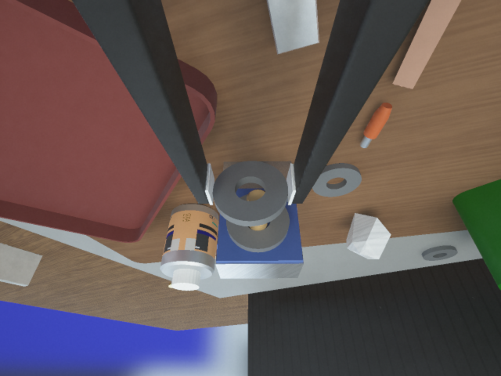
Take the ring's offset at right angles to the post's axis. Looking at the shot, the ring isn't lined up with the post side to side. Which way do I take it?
Right
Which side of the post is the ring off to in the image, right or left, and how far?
Left, 4.0 mm
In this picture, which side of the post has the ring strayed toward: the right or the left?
It has strayed toward the left.
